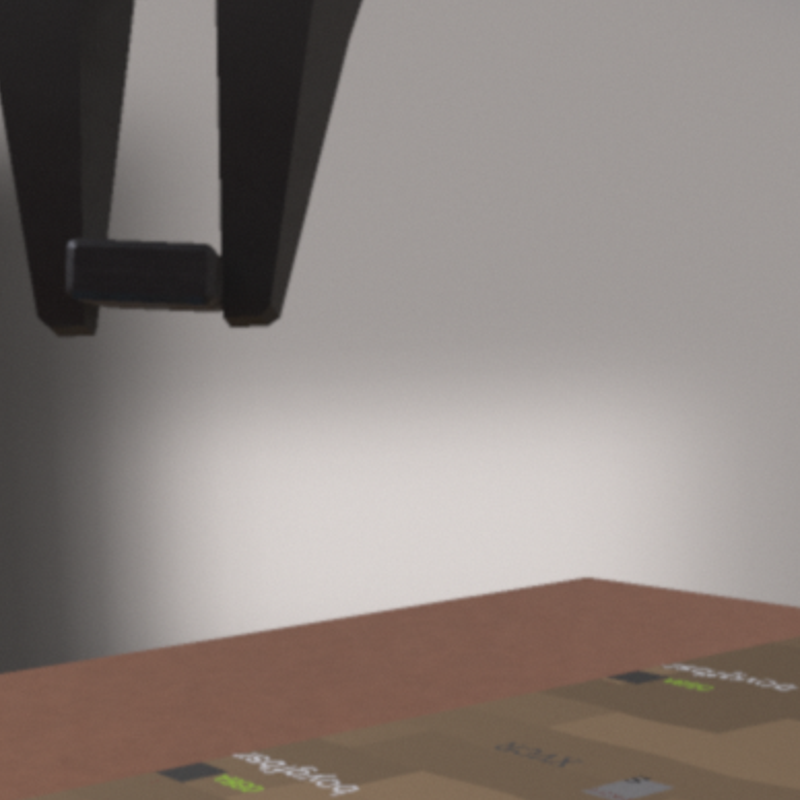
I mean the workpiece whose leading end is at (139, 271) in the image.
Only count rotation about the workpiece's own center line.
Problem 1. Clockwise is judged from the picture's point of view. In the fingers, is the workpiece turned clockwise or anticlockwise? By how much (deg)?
5.3° clockwise
